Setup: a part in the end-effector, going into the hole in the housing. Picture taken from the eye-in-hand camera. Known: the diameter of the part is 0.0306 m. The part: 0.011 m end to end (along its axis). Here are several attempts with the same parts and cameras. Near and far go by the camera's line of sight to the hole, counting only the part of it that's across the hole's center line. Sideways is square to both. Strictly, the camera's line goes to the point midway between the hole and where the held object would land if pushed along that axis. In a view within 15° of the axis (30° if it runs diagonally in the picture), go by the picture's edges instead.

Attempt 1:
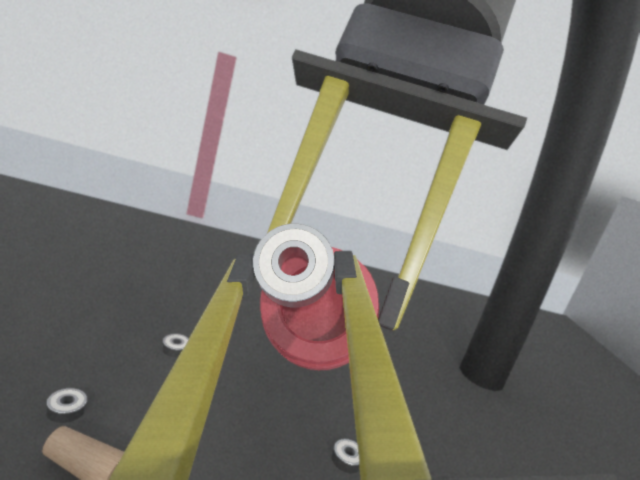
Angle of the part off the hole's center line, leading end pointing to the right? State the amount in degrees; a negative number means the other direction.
0
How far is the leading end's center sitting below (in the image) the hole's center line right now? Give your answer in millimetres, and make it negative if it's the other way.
-11.4
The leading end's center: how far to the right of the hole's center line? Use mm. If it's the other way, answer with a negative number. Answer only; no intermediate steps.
-9.1
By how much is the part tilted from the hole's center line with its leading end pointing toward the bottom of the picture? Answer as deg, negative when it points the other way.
0

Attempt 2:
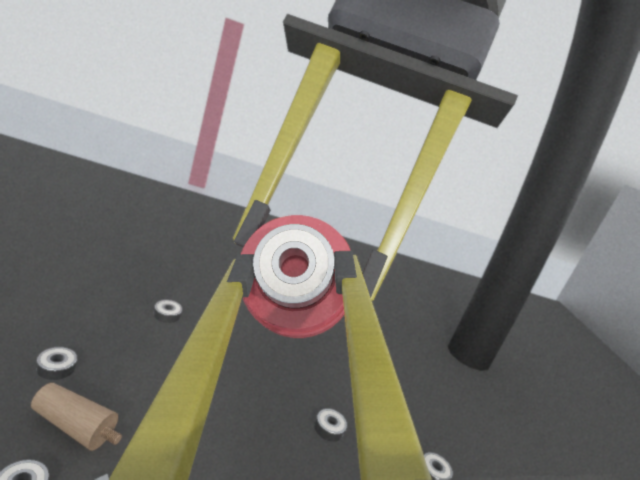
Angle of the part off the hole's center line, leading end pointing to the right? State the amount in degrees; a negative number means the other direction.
-1
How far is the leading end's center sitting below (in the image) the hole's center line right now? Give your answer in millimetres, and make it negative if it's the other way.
+0.4
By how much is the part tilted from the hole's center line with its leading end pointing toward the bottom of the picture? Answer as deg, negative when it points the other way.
0

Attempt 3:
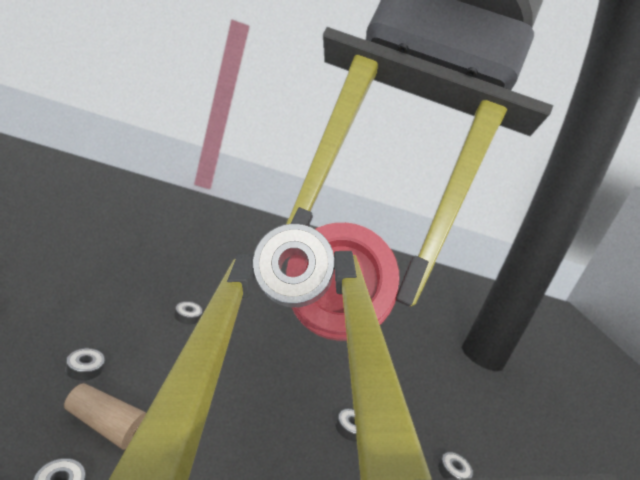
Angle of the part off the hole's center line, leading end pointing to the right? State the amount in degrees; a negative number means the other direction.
0
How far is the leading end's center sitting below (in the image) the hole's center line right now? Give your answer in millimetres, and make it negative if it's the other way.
-0.1
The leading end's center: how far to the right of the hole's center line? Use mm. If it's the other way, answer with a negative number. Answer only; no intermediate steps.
-18.8
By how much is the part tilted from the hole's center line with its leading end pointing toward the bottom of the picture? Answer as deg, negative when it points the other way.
0

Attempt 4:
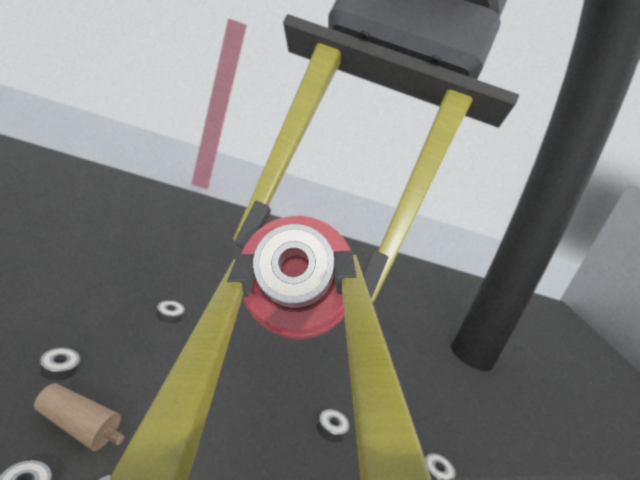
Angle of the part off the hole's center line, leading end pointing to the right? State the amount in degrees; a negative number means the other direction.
0
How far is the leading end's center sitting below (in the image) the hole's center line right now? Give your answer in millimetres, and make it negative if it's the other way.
0.0
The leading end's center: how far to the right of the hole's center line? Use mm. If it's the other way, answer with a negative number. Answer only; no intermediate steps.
0.0
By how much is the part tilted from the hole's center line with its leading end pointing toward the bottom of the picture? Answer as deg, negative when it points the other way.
0

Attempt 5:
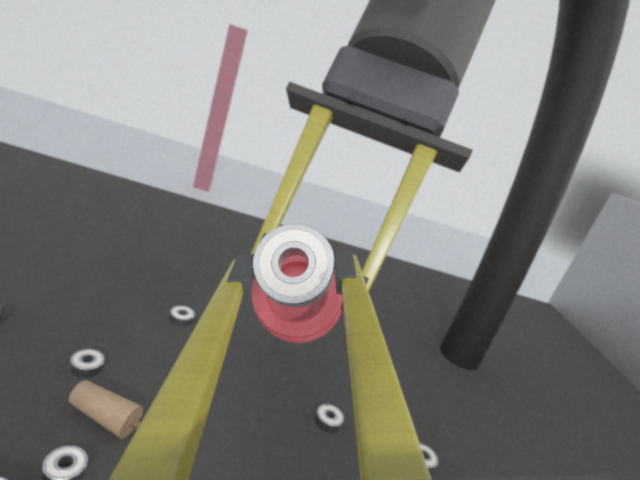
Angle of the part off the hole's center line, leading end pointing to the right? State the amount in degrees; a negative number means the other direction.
0
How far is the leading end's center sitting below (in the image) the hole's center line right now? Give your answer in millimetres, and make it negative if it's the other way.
+2.2
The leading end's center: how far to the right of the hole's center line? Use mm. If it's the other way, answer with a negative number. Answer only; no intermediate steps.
+3.8
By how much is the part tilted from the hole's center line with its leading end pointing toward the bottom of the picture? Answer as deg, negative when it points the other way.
0

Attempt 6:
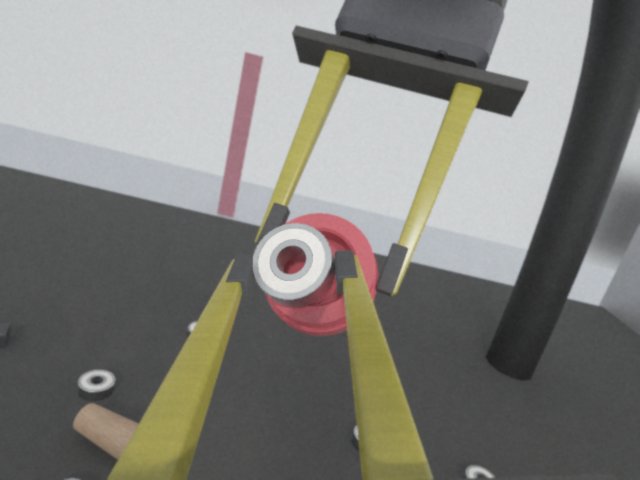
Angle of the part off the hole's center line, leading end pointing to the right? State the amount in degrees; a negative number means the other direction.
+3
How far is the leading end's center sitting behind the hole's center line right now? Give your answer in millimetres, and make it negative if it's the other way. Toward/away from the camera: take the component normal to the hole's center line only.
0.0
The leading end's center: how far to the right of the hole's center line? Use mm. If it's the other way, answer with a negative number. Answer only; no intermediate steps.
-7.6
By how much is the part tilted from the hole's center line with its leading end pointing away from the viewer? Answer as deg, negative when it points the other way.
-5

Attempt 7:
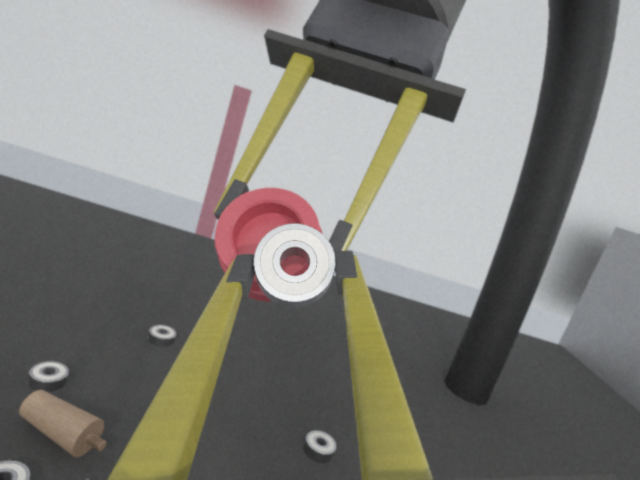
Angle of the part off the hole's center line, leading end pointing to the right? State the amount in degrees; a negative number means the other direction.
-4
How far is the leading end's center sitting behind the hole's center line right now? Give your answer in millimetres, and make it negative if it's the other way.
-25.7
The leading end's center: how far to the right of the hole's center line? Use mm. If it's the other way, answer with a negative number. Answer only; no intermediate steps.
+6.9
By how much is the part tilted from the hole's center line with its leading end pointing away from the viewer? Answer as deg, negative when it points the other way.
+7

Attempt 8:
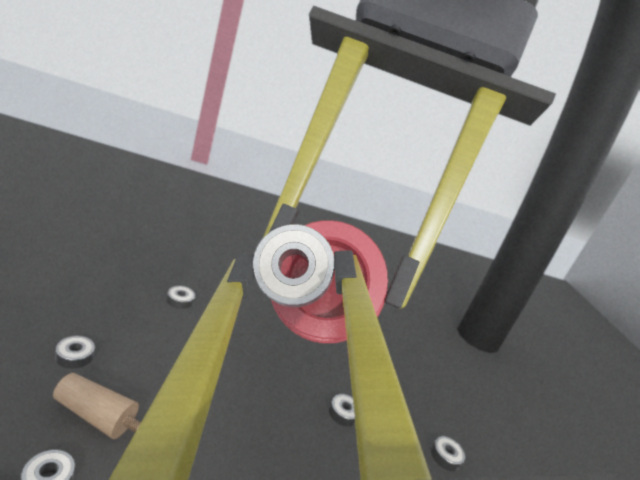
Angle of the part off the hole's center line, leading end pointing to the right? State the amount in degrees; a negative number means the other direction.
0
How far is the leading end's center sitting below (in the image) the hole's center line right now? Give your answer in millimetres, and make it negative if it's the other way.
-3.4
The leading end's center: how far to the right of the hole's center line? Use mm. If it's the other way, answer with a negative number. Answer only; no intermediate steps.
-12.7
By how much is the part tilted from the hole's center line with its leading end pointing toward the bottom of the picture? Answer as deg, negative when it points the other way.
0
